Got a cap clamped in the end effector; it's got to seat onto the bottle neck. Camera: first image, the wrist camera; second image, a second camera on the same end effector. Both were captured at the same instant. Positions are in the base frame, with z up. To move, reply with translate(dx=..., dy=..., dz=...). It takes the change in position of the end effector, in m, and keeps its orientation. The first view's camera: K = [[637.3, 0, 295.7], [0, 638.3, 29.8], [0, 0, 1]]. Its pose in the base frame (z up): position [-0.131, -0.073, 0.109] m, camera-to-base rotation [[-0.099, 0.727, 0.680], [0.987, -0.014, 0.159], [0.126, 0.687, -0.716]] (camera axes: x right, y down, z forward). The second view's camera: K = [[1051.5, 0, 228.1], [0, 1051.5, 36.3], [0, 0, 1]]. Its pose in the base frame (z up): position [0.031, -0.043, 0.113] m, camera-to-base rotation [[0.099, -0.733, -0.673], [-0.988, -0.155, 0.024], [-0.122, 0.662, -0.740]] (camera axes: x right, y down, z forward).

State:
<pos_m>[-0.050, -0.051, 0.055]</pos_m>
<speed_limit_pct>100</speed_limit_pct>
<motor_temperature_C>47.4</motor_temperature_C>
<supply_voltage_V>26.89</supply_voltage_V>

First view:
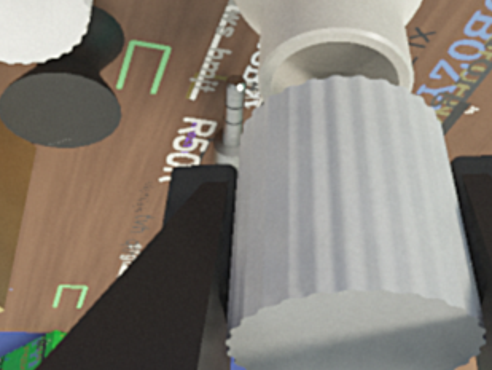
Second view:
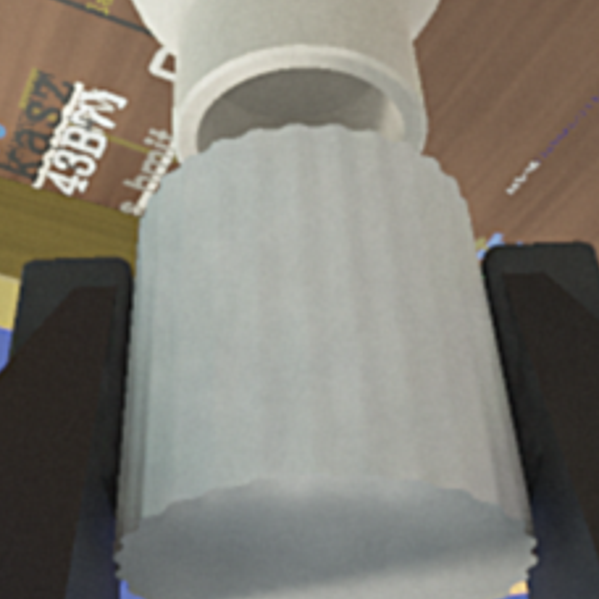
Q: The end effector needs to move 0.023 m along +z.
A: translate(dx=0.000, dy=0.000, dz=0.023)
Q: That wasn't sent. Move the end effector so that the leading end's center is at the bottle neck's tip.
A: translate(dx=0.000, dy=0.001, dz=-0.012)
